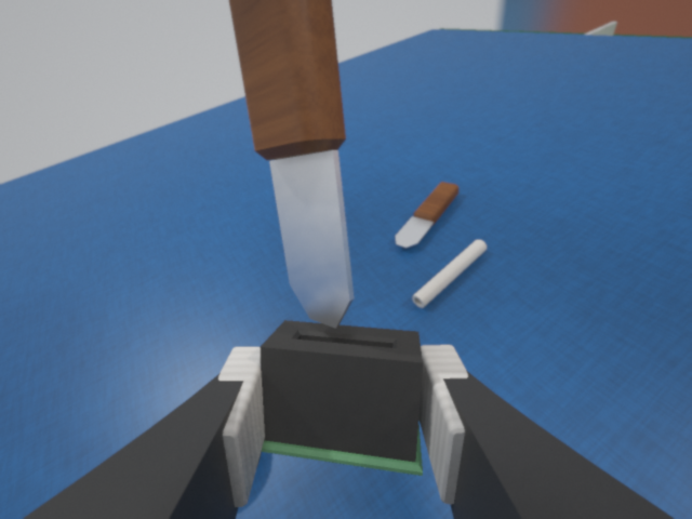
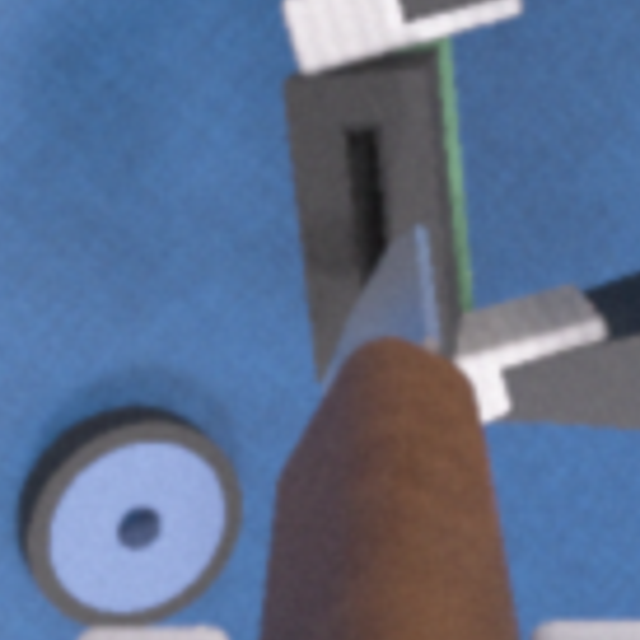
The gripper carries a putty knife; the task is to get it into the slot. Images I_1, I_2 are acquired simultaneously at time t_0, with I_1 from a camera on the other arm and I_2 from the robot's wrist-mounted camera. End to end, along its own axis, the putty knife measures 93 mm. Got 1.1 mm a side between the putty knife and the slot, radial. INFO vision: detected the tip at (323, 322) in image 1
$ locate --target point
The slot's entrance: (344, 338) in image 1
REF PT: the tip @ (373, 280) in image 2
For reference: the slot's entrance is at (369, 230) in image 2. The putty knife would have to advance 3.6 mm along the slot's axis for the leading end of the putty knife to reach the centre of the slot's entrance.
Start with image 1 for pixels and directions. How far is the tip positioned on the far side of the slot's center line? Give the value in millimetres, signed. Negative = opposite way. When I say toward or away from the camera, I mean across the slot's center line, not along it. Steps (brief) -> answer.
Image 1: tip at (323, 322), slot at (344, 338)
Image 2: tip at (373, 280), slot at (369, 230)
Let g be the gap along the axis, d the offset away from image 1's camera, and s the offset to the right in image 1
s ≈ -4.9 mm
In image 1 it looks 3.5 mm out along the axis: 0.91 g + 0.42 d + 0.01 s = 3.5
In image 2 it looks 2.8 mm across the axis (right is positive): -0.75 d - 0.66 s = 2.8
Solving: g = 3.6 mm, d = 0.6 mm
=> 0.6
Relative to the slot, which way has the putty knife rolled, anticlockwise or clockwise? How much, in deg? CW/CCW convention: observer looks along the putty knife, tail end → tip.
clockwise, 34°
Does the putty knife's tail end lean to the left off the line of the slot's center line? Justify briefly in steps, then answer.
Tip at (323, 322)
50 mm back along its center line: (291, 87)
If it were straight, that would be at (325, 91)
The difference has a component of 32.8 px to the left
At about 5.06 px/mm, that's 32.8 / 5.06 = 6.5 mm
Its tail end leans asin(6.5 / 50) = 7° that way, so its tip points to the right
=> yes
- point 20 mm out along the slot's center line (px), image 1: (346, 254)
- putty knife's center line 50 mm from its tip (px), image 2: (377, 510)
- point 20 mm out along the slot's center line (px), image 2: (347, 274)
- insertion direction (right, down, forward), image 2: [0.11, -0.23, 0.97]
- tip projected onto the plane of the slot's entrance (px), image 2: (376, 272)
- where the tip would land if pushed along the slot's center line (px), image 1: (323, 337)
